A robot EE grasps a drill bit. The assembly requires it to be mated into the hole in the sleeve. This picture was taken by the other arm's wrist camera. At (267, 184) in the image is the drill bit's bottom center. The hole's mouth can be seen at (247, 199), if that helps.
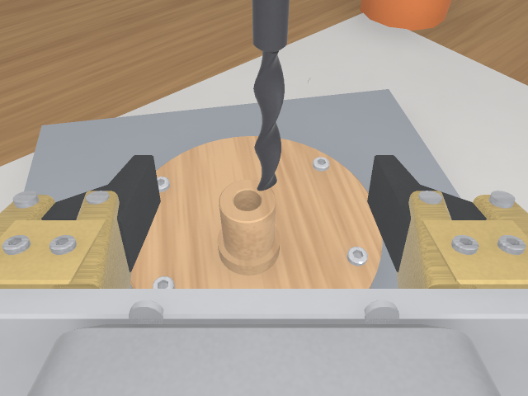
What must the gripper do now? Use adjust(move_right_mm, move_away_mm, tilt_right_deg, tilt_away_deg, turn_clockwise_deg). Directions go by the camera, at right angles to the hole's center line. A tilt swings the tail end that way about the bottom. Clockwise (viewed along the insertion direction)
adjust(-5.8, -0.7, 0, 0, 0)
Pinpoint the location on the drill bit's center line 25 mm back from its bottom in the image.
(268, 113)
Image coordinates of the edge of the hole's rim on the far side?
(247, 189)
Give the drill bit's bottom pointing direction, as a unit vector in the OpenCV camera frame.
[-0.01, 0.65, 0.76]
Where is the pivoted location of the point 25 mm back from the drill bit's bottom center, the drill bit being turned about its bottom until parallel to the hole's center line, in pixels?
(268, 113)
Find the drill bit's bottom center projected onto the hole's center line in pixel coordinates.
(246, 186)
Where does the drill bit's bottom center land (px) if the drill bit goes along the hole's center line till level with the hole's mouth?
(266, 197)
